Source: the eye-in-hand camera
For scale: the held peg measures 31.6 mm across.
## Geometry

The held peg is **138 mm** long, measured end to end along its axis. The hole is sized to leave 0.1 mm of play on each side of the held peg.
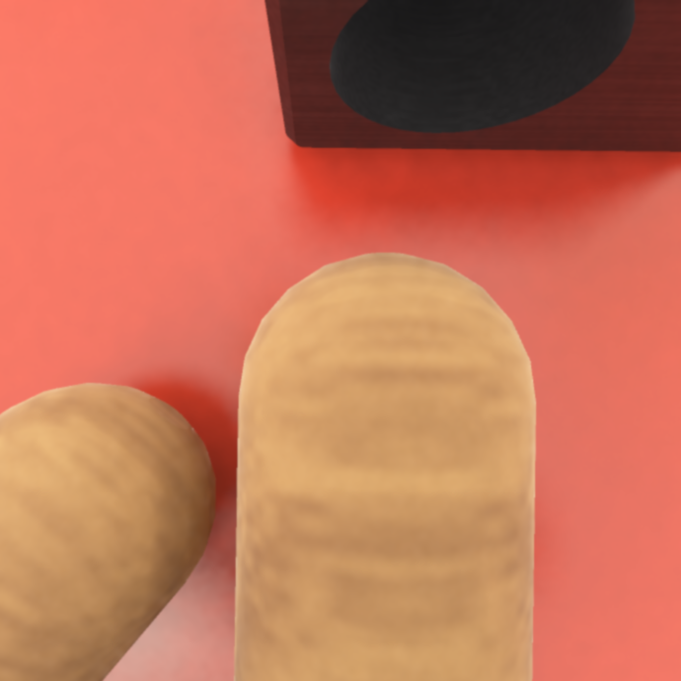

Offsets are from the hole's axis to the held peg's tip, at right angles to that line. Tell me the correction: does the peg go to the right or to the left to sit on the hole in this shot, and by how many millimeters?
To the right, 9.3 millimeters
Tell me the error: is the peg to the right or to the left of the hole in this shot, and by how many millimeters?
To the left, 9.3 millimeters
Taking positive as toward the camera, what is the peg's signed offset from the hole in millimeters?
+2.7 mm
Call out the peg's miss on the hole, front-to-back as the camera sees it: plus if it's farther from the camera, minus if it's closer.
-2.7 mm
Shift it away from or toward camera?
Away
